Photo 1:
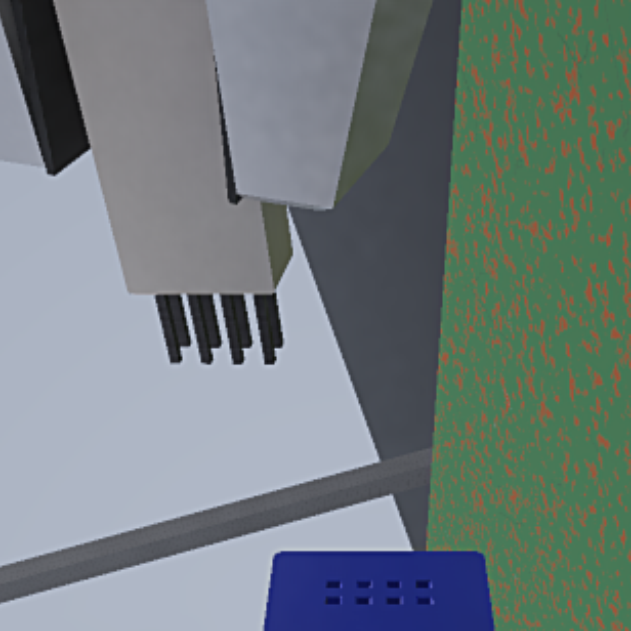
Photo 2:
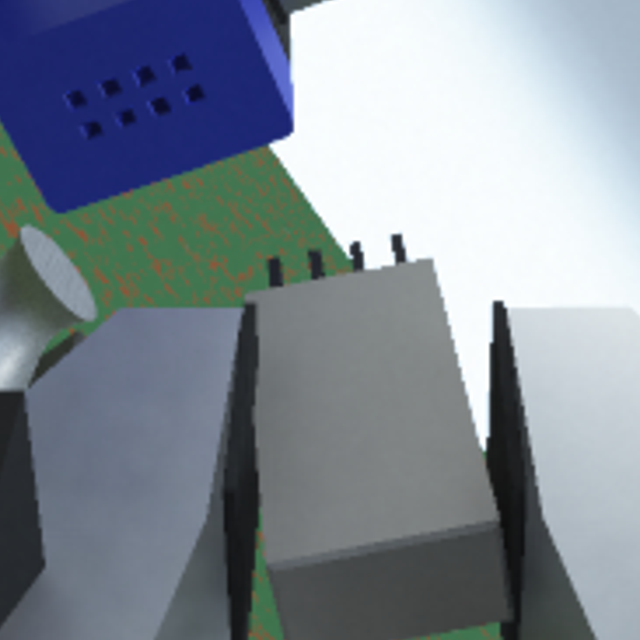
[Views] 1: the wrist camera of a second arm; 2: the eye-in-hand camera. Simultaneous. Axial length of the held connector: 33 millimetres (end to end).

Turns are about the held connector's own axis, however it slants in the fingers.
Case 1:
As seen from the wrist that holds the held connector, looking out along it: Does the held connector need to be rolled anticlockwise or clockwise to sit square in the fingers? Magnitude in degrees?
10° clockwise
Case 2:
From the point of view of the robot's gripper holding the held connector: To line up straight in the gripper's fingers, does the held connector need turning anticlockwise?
no
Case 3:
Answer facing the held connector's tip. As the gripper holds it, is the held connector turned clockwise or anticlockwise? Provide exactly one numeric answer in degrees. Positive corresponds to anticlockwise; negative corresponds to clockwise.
-10
